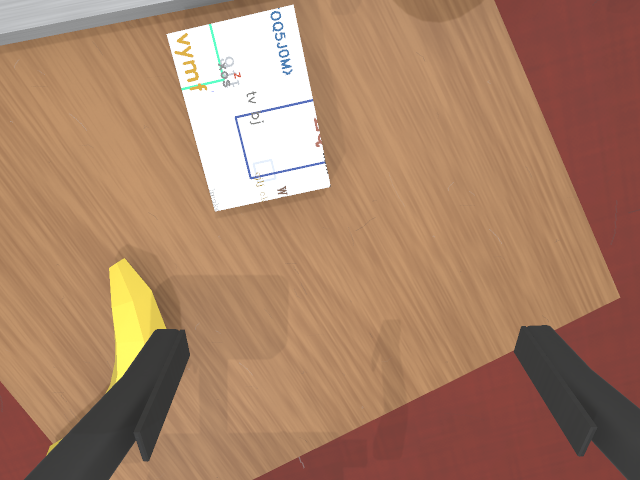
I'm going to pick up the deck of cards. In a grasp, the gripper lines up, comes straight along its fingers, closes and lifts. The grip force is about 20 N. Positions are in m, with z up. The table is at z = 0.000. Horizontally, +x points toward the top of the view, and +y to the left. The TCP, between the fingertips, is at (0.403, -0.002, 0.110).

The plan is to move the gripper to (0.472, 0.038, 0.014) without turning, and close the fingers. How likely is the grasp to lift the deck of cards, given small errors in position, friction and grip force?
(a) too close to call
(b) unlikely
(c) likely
a

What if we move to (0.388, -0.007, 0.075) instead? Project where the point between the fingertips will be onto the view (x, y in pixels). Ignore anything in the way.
(358, 333)

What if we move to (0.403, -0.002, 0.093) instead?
(348, 317)

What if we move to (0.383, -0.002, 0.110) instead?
(351, 400)

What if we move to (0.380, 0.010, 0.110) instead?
(313, 408)

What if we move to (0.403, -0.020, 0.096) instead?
(403, 320)

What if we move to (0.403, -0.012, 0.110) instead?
(388, 340)

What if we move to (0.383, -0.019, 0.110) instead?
(408, 399)
